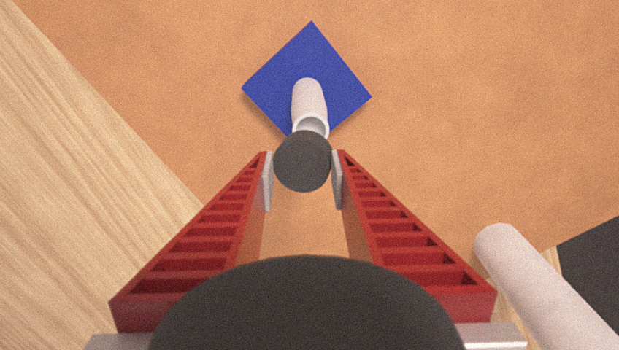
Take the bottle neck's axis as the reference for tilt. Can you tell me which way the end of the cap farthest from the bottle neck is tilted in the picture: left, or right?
Left
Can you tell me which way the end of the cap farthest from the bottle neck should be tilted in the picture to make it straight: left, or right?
Right
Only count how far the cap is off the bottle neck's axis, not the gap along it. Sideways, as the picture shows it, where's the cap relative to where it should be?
Too far left
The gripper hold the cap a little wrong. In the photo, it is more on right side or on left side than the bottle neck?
Left side
